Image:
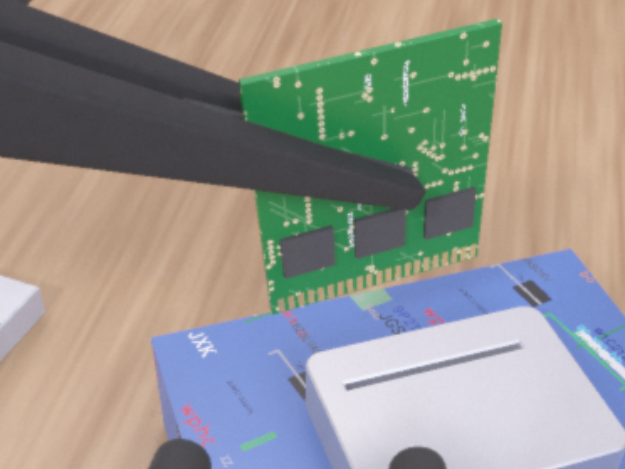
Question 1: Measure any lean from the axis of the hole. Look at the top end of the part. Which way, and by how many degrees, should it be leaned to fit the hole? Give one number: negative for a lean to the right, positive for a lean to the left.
-3°
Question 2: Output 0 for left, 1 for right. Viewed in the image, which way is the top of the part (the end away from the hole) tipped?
0
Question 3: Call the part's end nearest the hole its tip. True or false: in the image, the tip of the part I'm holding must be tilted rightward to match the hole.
False
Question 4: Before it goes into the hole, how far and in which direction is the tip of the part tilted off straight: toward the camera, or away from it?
6° away from the camera
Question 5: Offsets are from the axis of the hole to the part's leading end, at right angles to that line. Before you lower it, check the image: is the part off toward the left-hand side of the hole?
Yes
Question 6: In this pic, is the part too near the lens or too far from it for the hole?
Too near
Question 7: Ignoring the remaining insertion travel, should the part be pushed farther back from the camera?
Yes.
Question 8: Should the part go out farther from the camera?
Yes
